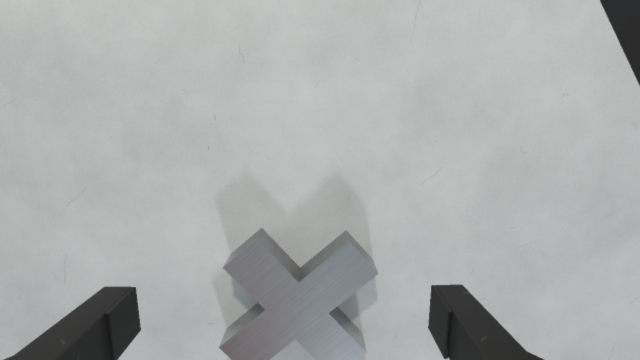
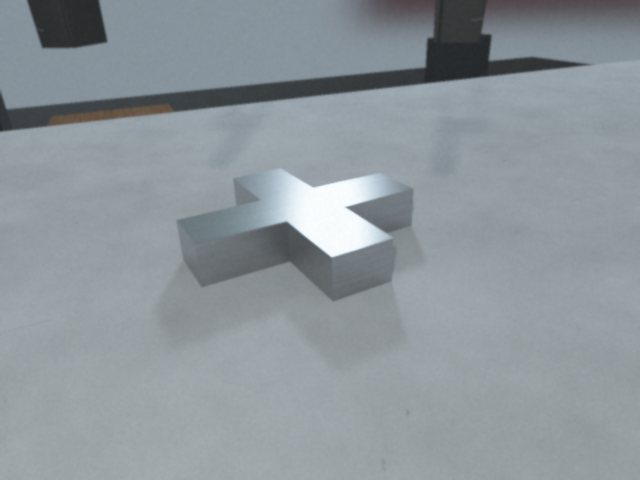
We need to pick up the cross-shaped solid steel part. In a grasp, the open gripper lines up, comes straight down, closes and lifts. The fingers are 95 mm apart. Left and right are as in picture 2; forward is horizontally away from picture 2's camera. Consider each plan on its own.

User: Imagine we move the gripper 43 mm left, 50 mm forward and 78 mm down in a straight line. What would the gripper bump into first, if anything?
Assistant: The cross-shaped solid steel part

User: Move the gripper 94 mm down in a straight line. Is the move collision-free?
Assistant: No

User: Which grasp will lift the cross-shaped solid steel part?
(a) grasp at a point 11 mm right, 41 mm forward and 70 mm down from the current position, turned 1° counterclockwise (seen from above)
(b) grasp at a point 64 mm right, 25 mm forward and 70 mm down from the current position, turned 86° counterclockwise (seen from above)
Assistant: (a)

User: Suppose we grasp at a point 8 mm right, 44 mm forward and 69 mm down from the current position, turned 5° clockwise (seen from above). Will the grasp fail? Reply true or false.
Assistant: false

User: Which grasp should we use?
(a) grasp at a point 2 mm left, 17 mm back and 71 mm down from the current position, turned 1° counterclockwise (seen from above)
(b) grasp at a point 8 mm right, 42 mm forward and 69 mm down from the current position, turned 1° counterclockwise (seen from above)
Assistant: (b)

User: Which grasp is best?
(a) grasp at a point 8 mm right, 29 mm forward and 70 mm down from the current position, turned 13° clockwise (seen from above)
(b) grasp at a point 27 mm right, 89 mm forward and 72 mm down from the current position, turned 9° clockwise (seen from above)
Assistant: (a)

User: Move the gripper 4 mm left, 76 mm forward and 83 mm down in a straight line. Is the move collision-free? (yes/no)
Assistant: no

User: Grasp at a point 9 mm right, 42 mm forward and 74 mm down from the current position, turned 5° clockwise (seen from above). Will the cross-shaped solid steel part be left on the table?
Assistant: No.

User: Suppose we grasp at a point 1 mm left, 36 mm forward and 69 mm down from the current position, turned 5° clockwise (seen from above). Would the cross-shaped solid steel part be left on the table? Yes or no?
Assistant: No
